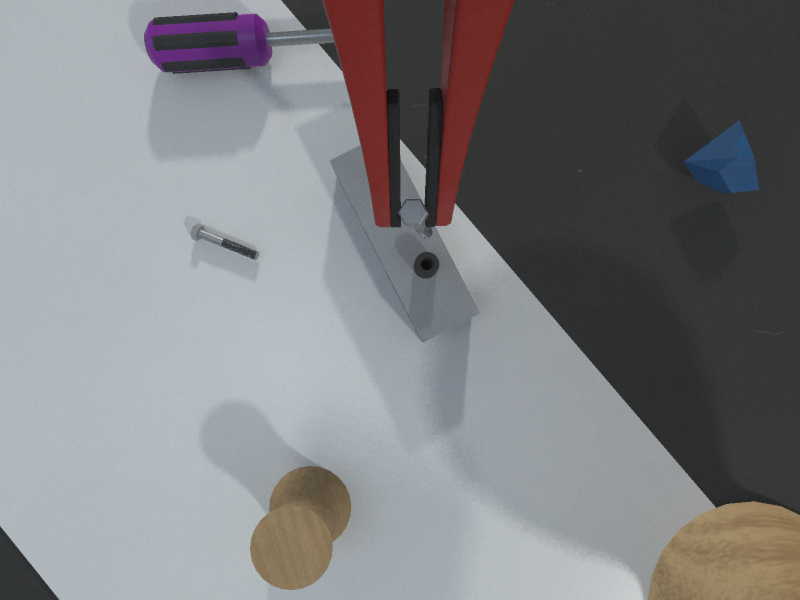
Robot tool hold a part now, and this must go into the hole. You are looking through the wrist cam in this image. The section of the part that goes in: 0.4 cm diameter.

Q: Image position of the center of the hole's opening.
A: [426, 264]
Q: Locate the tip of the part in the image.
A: [425, 232]
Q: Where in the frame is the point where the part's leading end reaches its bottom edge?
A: [425, 239]
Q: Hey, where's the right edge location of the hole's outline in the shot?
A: [432, 264]
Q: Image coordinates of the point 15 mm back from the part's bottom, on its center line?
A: [419, 222]
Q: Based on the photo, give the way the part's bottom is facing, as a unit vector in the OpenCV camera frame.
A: [0.16, 0.03, 0.99]
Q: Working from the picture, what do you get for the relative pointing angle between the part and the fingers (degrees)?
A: 35
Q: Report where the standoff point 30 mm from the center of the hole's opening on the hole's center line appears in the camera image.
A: [432, 252]
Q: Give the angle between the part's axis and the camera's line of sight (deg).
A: 12
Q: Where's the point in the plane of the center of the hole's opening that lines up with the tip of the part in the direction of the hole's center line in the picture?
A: [420, 249]
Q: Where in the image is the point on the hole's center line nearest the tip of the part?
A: [434, 250]
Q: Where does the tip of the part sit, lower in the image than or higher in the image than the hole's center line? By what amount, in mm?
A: 5.3 mm higher
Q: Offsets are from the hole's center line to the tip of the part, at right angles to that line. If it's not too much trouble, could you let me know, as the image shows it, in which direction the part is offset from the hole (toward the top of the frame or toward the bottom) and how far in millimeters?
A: Toward the top of the frame, 5.3 mm
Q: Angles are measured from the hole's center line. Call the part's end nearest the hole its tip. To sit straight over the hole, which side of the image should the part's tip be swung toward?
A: Left
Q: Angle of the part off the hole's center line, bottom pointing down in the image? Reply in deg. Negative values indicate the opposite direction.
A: 0
